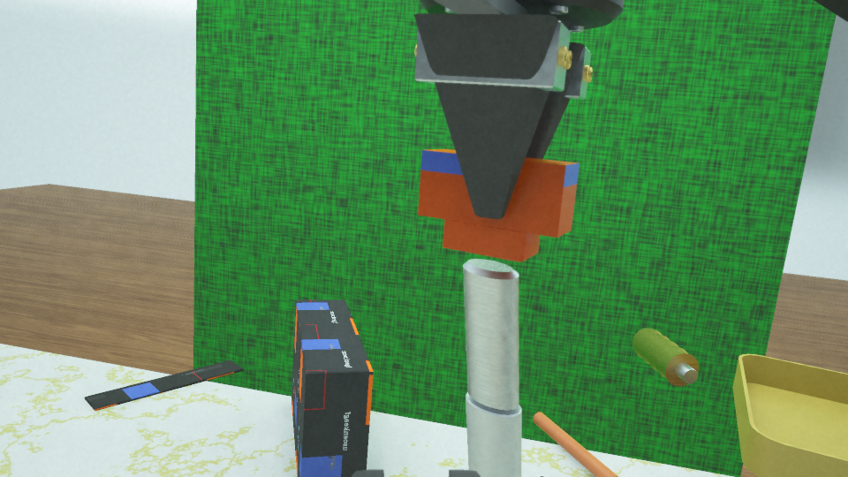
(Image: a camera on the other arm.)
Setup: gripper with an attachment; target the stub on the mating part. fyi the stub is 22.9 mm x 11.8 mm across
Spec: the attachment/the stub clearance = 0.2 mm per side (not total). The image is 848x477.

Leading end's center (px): x=490, y=250
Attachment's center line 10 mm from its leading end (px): x=493, y=221
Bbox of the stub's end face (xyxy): [467, 258, 513, 272]
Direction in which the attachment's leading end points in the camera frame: [-0.07, 0.98, 0.20]
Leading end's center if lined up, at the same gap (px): x=489, y=237
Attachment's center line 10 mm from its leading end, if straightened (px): x=489, y=223
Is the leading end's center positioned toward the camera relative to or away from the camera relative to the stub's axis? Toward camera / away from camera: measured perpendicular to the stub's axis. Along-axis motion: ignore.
Toward
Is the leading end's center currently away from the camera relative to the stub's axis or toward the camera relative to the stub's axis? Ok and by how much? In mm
Toward, 11 mm
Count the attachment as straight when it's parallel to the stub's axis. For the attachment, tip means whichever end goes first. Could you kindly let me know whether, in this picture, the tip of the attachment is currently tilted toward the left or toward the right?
The tip is tilted toward the left.
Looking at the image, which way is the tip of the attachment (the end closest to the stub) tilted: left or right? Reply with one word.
left
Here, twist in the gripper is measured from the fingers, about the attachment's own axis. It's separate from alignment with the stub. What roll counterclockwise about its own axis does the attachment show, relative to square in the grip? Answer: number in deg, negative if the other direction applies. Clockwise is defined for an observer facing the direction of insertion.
-6
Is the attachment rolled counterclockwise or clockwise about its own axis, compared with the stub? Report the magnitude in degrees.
Counterclockwise, 7 deg
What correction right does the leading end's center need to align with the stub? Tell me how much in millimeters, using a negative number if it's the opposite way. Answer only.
0
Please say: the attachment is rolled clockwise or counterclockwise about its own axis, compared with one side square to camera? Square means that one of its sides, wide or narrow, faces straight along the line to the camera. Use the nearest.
Clockwise
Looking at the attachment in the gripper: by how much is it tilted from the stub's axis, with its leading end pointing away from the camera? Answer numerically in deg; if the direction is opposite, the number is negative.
-12
